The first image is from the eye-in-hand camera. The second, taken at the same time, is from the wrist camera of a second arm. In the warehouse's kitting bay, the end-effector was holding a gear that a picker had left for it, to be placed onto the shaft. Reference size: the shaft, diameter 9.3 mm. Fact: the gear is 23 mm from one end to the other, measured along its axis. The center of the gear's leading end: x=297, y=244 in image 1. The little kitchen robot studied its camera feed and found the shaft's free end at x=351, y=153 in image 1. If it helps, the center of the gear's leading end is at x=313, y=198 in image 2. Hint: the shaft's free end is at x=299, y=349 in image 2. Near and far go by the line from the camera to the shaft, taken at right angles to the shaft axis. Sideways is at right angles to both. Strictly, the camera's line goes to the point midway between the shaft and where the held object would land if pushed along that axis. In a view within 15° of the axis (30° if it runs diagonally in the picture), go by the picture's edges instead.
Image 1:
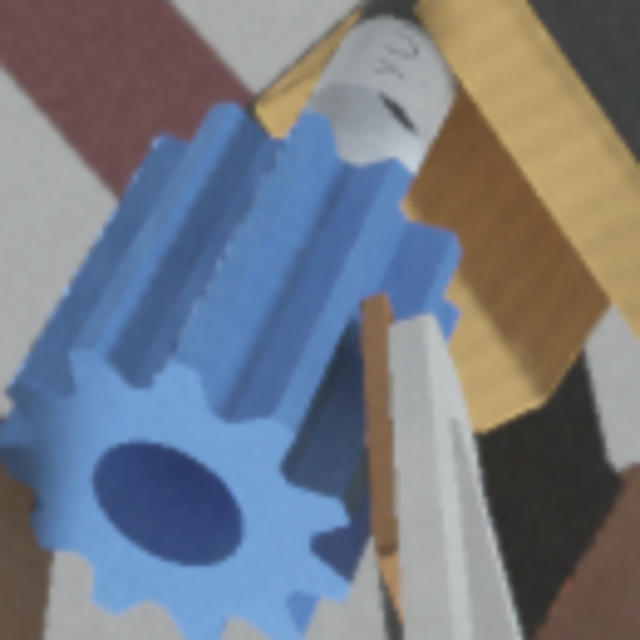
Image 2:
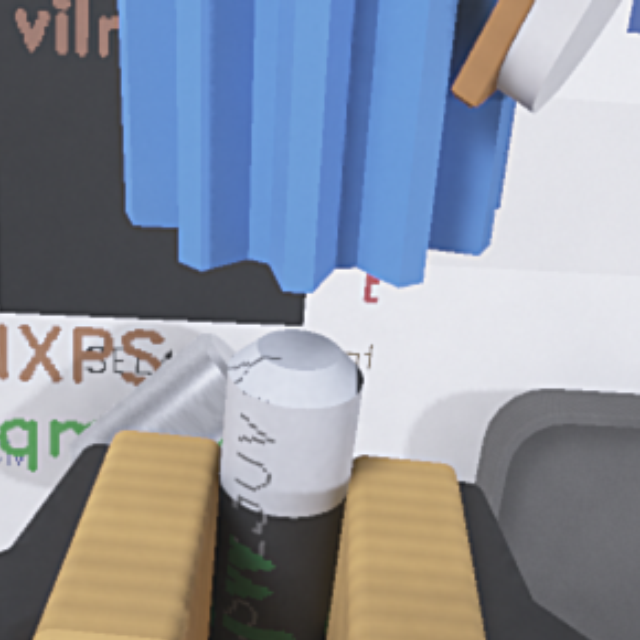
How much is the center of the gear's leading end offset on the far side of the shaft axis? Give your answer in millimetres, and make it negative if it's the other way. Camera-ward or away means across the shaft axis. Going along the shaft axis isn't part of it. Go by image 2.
0.1
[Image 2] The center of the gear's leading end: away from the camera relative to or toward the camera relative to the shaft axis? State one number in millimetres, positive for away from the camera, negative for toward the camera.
0.1
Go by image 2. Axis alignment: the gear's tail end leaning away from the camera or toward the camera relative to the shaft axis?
toward
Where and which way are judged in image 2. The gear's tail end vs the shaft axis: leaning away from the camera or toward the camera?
toward
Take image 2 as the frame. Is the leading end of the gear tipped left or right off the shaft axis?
right
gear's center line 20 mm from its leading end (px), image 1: x=186, y=466
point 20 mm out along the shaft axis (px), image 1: x=249, y=333
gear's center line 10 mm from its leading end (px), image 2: x=322, y=37
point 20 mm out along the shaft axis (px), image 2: x=332, y=47
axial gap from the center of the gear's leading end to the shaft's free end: 10.7 mm
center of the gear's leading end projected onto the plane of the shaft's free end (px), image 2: x=297, y=348
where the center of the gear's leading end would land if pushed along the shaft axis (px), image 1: x=348, y=152
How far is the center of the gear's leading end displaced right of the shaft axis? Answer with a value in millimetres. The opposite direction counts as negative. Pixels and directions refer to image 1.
-0.2
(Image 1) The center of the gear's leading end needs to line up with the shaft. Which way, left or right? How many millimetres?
right, 0.2 mm
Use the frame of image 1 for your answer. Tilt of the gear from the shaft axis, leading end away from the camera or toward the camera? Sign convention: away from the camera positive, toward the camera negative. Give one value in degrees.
-3.9
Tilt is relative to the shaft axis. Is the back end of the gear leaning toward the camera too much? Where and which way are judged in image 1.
No
